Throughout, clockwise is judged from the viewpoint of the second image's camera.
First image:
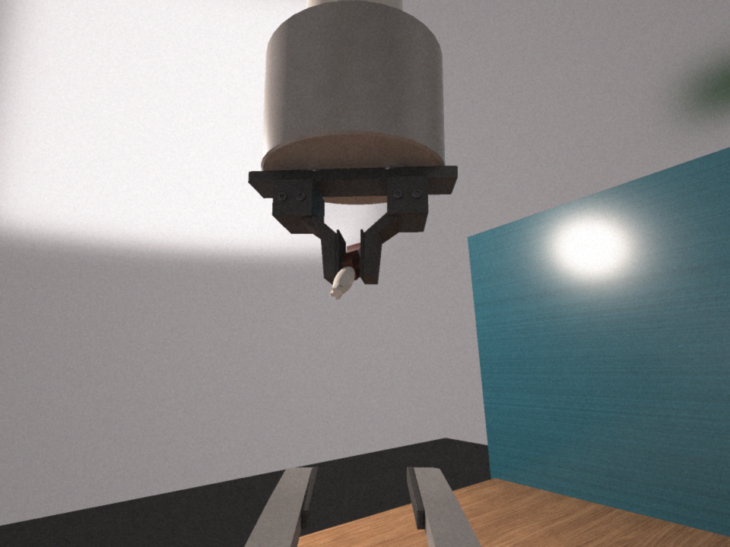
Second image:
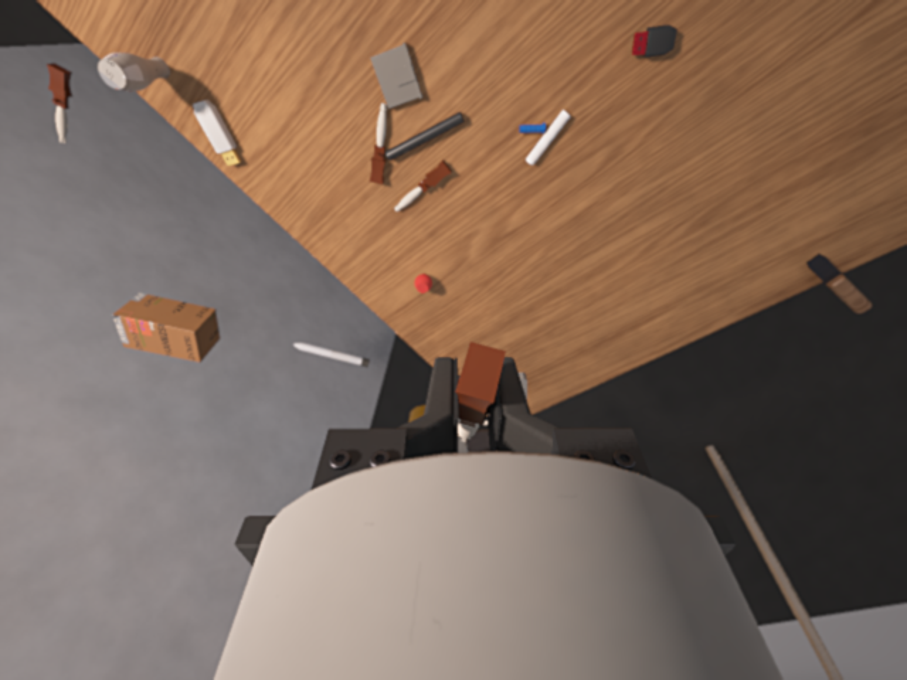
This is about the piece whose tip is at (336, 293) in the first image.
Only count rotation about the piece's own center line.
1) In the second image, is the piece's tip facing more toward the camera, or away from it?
away

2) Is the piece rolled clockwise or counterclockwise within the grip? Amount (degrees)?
16° clockwise

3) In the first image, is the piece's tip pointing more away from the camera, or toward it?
toward
